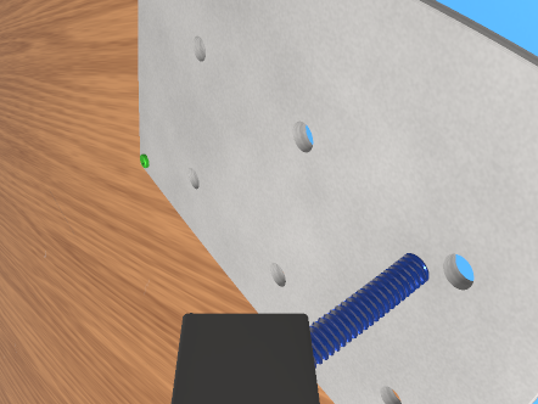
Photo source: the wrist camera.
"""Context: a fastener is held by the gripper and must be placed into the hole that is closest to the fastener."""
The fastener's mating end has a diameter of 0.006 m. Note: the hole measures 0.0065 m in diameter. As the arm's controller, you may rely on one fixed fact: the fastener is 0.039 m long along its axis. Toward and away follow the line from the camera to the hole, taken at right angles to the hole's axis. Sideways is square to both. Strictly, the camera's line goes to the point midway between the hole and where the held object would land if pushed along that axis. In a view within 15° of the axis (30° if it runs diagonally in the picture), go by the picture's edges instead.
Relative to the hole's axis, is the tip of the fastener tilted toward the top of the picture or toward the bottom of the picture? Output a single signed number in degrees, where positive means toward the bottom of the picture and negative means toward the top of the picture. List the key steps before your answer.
Tip at [417, 267]
20 mm back along its center line: [324, 338]
If it were straight, that would be at [324, 320]
The difference has a component of 15.0 px toward the bottom of the picture
At about 6.67 px/mm, that's 15.0 / 6.67 = 2.2 mm
Its back end leans asin(2.2 / 20) = 6° that way, so its tip points toward the top of the picture
Final answer: -6
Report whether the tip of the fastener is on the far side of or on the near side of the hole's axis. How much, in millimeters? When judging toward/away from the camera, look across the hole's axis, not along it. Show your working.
Tip at [417, 267], hole at [458, 272]
Gap along the axis ≈ 4.4 mm
Pushed straight in, it lands at [434, 256]
Its miss has a component of 12.2 px to the far side
Scale that way ≈ 4.05 px/mm
Offset = 12.2 / 4.05 = 3.0 mm
Final answer: far side, 3.0 mm
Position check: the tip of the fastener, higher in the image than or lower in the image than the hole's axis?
higher
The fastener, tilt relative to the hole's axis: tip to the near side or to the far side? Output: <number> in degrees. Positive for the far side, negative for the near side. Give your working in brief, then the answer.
If it were straight, the fastener would be seen about 50° from end-on
It's seen about 60° from end-on
Its back end leans 60 - 50 = 10° to the far side, so its tip points to the near side
Final answer: -10
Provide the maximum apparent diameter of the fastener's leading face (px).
34 px
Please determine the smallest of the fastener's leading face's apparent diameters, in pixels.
18 px
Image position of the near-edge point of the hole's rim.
[470, 264]
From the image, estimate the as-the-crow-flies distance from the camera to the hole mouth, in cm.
9.7 cm
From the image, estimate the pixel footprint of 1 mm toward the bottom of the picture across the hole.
6.0
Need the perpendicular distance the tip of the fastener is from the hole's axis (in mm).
5.3 mm
